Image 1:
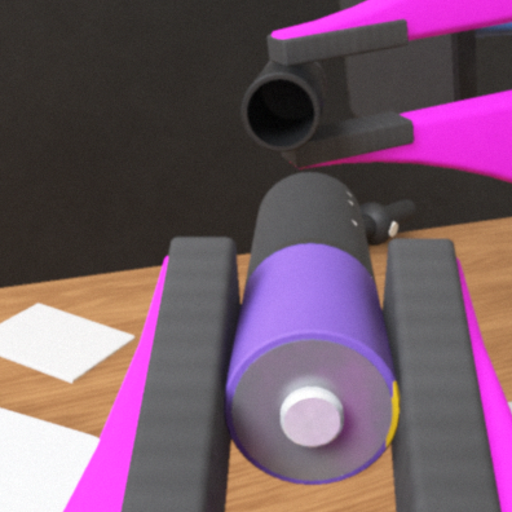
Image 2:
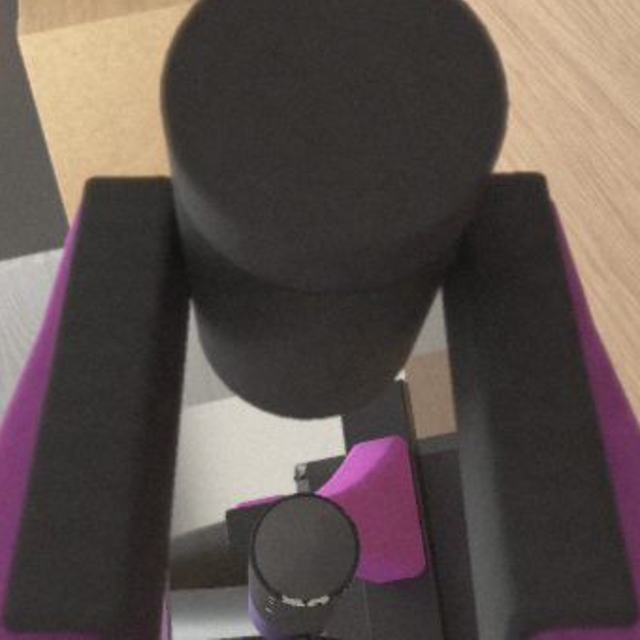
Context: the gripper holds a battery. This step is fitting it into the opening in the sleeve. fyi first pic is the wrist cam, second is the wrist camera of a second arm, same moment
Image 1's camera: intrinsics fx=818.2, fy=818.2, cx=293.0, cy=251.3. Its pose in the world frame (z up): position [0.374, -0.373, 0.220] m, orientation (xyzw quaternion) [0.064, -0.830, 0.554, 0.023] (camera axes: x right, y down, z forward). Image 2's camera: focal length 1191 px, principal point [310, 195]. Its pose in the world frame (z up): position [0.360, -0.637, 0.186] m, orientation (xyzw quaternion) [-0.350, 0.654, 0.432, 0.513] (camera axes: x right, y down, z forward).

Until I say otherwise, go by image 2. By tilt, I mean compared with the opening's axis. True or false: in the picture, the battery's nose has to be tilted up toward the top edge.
False
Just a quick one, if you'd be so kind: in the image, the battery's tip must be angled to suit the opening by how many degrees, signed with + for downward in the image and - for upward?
+4°
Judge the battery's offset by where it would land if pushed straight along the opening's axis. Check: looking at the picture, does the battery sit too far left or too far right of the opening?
Too far right
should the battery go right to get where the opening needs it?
no
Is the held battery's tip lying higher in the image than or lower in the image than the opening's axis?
Lower
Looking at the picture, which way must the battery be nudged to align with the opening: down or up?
Up
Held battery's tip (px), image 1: [309, 222]
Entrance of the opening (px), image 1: [280, 113]
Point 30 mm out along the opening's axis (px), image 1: [265, 145]
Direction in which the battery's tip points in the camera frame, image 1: [0.01, -0.34, 0.94]
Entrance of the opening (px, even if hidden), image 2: [307, 310]
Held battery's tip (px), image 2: [305, 547]
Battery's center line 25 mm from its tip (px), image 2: [297, 578]
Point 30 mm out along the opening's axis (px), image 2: [295, 399]
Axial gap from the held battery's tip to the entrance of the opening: 69.2 mm
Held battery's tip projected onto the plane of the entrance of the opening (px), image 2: [339, 441]
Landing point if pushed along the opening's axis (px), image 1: [328, 119]
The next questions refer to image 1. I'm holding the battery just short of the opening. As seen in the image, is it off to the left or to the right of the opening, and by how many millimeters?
To the right, 10.4 mm
